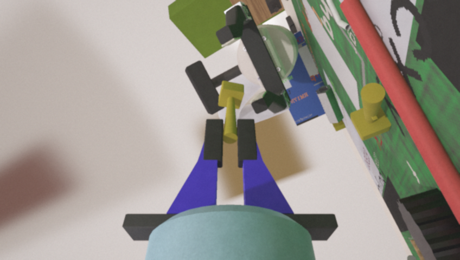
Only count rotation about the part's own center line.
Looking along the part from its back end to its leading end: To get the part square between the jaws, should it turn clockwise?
No
